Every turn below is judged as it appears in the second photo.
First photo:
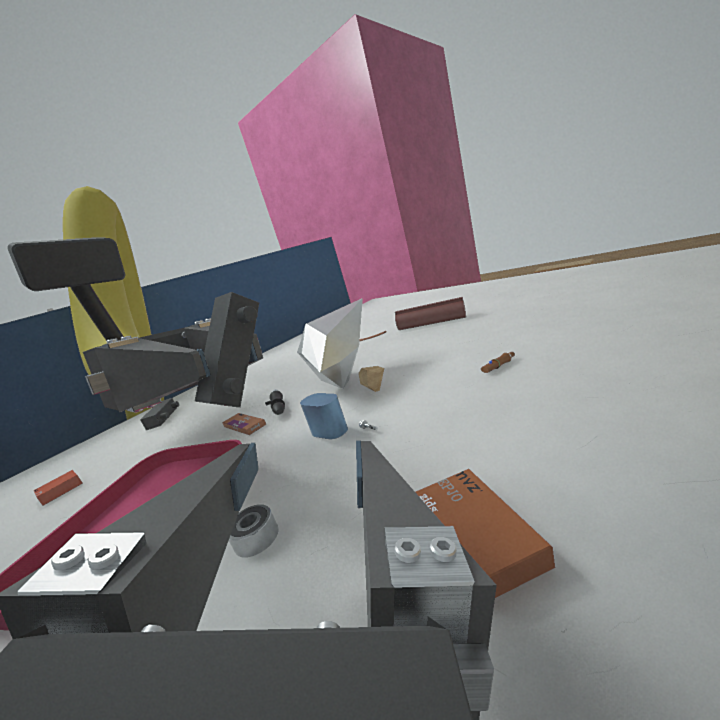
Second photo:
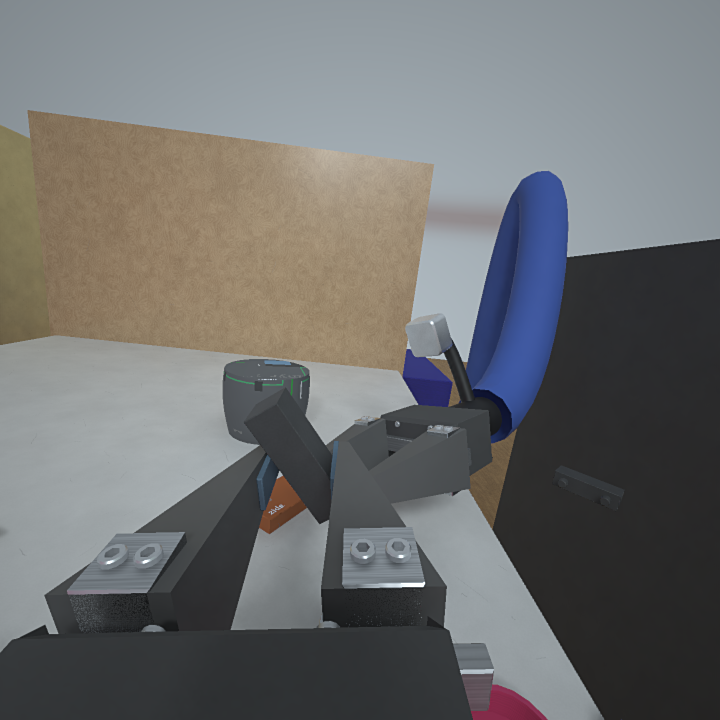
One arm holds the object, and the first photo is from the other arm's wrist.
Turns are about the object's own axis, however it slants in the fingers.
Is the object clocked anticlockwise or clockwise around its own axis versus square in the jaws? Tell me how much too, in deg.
29 degrees anticlockwise
